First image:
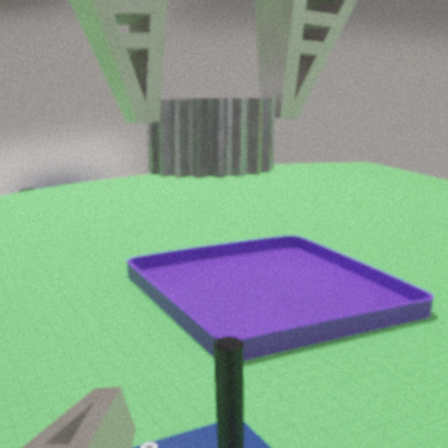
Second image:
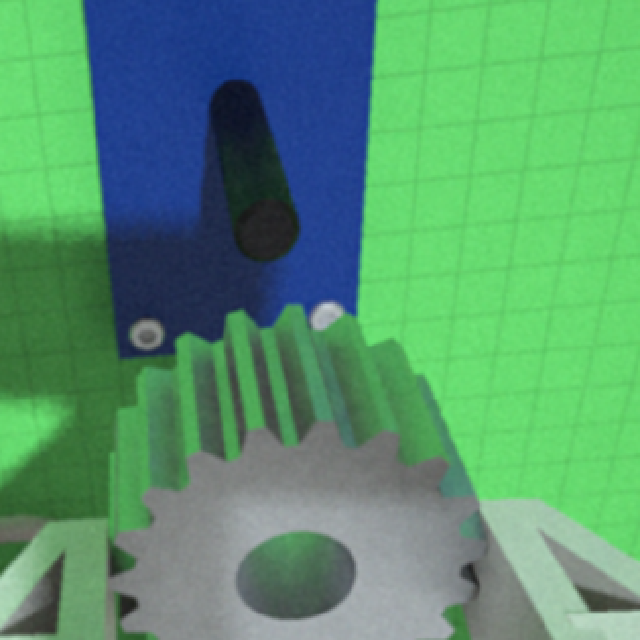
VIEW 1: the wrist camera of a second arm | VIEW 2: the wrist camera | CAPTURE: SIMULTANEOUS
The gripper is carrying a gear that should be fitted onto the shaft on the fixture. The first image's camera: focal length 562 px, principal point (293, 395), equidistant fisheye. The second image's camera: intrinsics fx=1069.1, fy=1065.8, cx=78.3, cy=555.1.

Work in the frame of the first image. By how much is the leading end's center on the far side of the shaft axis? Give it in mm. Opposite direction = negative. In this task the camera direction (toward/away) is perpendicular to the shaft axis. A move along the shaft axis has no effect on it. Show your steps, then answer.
The first image: leading end at (211, 169), shaft at (228, 341)
The second image: leading end at (271, 451), shaft at (268, 234)
Let g be the gap along the axis, d the offset away from the first image's camera, and s the offset to the right in the first image
s ≈ -3.8 mm
In the first image it looks 39.0 mm out along the axis: 0.91 g + 0.42 d + 0.01 s = 39.0
In the second image it looks 17.7 mm out along the axis: 0.42 g - 0.7 d + 0.58 s = 17.7
Solving: g = 43.9 mm, d = -2.1 mm
So: -2.1
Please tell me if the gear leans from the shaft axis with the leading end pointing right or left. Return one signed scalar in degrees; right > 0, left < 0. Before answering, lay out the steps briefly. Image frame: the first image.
Leading end at (211, 169)
10 mm back along its center line: (211, 126)
If it were straight, that would be at (211, 126)
The difference has a component of 0.0 px right
At about 4.51 px/mm, that's 0.0 / 4.51 = 0.0 mm
Its back end leans asin(0.0 / 10) = 0° that way
So: 0
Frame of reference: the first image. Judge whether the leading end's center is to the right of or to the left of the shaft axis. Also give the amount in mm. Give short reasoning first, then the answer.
Leading end at (211, 169), shaft at (228, 341)
Gap along the axis ≈ 44.0 mm
Pushed straight on, it lands at (213, 344)
Its miss has a component of 15.0 px left
Scale that way ≈ 3.92 px/mm
Offset = 15.0 / 3.92 = 3.8 mm
So: left, 3.8 mm
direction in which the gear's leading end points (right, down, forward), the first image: [-0.04, 0.86, 0.50]
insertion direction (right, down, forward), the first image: [-0.04, 0.86, 0.50]
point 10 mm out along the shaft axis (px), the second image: (277, 271)
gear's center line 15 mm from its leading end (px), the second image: (293, 564)
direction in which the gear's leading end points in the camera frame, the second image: [0.03, -0.65, 0.76]
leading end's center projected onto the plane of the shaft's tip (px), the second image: (230, 239)
